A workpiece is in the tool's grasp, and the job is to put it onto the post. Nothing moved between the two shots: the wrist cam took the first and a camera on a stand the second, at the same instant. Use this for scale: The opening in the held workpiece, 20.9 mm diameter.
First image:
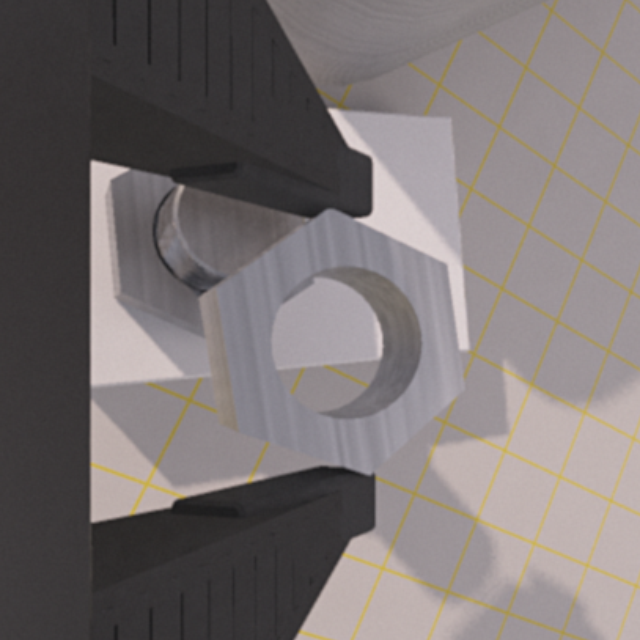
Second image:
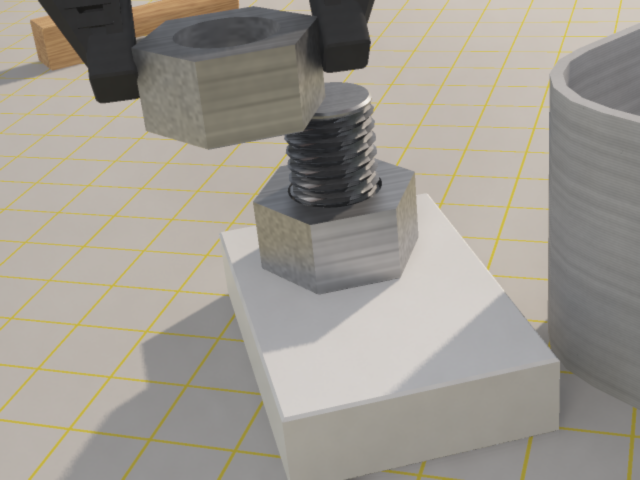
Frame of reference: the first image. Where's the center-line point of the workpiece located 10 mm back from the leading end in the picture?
[335, 343]
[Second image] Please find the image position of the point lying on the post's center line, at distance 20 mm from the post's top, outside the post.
[317, 4]
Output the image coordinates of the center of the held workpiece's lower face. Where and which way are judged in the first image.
[317, 344]
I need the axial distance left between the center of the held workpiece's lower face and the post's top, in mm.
2.9
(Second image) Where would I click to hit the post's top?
[326, 97]
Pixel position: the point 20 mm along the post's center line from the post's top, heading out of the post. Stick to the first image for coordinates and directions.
[273, 194]
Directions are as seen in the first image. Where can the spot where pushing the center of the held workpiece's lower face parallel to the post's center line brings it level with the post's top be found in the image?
[312, 344]
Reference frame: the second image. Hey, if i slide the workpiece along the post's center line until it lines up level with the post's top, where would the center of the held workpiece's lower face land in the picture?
[239, 128]
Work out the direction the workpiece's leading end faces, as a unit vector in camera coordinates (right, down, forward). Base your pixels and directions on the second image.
[0.09, 0.89, 0.45]
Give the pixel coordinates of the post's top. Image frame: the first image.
[242, 217]
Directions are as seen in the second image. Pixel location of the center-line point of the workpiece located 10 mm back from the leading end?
[231, 66]
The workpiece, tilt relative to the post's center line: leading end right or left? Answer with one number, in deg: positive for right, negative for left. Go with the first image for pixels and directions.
1
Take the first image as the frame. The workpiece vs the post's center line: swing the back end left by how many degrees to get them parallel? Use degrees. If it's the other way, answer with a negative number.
-1
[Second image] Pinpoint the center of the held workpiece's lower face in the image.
[237, 114]
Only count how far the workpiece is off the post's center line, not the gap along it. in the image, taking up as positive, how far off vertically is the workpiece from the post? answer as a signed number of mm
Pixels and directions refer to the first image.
-19.3 mm
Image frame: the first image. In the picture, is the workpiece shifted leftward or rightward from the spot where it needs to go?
It's shifted rightward.
